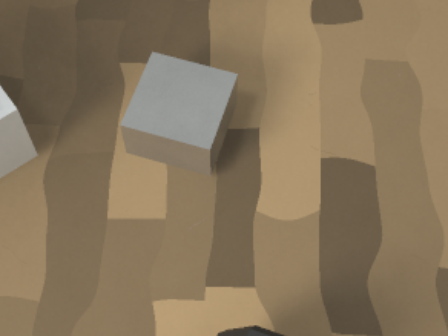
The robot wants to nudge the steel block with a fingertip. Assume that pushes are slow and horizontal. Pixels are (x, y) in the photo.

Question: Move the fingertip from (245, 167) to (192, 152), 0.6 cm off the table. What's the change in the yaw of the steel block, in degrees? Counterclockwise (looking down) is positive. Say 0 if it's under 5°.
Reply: -31
